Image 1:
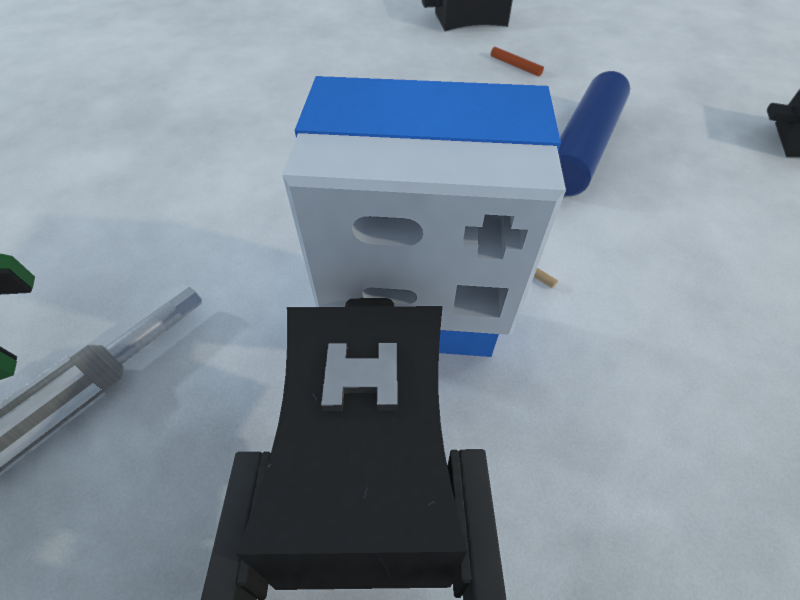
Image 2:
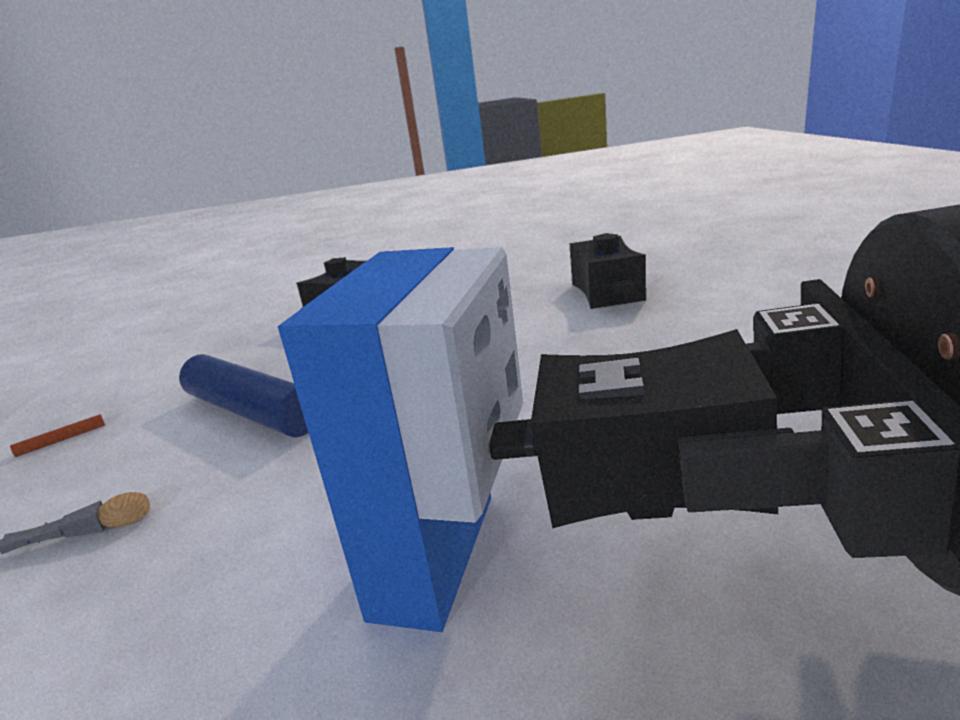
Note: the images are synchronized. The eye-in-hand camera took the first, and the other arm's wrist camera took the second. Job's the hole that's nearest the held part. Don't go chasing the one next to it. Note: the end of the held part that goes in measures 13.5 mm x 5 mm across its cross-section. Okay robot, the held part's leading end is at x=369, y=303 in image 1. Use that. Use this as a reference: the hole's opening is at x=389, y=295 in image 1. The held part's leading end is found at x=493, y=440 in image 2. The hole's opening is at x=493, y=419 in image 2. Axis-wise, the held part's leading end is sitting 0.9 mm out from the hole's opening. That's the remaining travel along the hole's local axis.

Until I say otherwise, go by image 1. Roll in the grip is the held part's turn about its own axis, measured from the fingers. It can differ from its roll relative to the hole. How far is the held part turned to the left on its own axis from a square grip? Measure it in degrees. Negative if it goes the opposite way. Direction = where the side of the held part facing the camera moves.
0
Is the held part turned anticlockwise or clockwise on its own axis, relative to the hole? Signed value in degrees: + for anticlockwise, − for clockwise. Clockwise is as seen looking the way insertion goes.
0
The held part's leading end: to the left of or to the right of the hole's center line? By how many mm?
left, 5.0 mm
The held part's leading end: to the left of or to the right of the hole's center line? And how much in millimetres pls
left, 5.0 mm
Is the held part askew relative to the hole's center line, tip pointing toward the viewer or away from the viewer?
away
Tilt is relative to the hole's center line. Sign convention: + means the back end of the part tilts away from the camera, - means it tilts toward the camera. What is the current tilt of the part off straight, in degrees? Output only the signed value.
-6
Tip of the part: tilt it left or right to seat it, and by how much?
Right by 5°
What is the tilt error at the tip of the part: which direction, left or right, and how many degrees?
Left, 5°
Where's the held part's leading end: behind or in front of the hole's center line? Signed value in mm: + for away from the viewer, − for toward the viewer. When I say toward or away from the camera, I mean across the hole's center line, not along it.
3.7
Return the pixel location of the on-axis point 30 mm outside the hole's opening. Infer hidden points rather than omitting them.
x=376, y=398
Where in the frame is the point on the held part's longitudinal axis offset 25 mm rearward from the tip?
x=366, y=382
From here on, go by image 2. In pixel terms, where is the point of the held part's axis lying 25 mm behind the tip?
x=589, y=431
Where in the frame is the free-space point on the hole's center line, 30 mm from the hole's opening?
x=607, y=422
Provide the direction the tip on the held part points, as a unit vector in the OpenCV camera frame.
[-0.97, 0.12, 0.23]
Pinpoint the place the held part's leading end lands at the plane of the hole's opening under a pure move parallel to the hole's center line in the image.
x=490, y=440
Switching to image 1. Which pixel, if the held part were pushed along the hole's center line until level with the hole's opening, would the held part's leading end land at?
x=370, y=301
